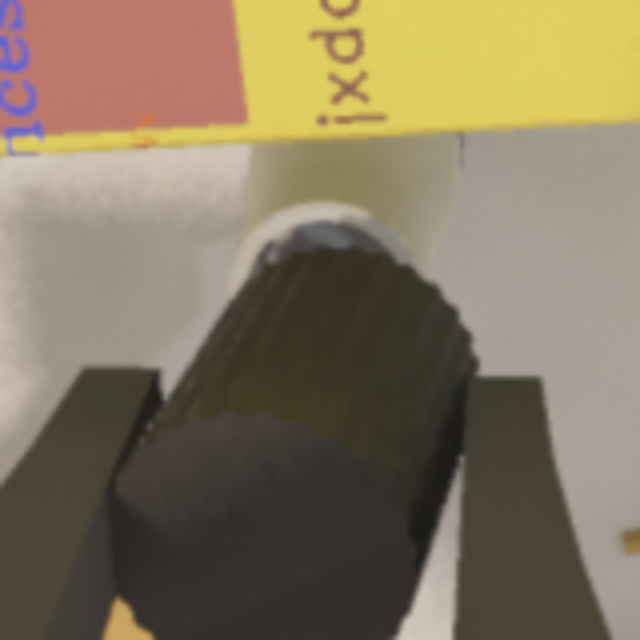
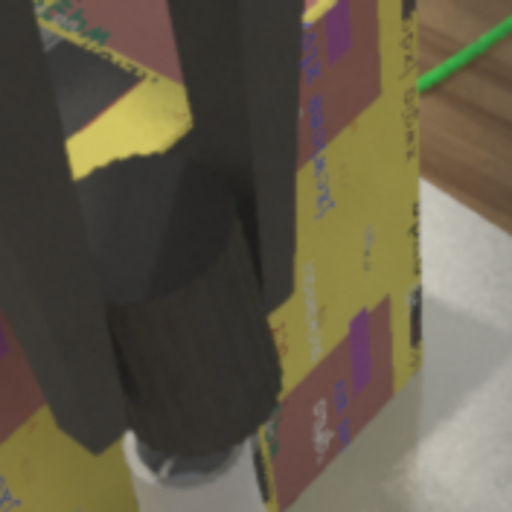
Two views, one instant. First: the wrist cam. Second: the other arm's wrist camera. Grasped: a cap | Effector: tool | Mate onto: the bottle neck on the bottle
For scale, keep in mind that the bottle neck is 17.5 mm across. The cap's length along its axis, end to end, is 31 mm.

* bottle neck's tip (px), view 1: x=327, y=296
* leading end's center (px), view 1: x=346, y=372
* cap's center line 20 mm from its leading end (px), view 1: x=294, y=483
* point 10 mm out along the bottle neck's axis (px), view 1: x=316, y=344
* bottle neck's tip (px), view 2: x=185, y=439
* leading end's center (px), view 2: x=200, y=386
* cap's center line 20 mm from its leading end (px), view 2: x=163, y=289
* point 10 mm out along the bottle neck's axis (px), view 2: x=175, y=391
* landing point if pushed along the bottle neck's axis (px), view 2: x=210, y=436
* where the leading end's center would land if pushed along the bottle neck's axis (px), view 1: x=356, y=321
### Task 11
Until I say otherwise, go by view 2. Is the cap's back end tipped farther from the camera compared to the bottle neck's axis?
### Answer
no
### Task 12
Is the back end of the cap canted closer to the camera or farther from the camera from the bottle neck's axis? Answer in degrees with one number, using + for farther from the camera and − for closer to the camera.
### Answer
-4
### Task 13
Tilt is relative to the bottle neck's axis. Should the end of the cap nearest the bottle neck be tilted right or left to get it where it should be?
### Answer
left
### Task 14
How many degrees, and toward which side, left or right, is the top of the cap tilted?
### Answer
6 degrees, left
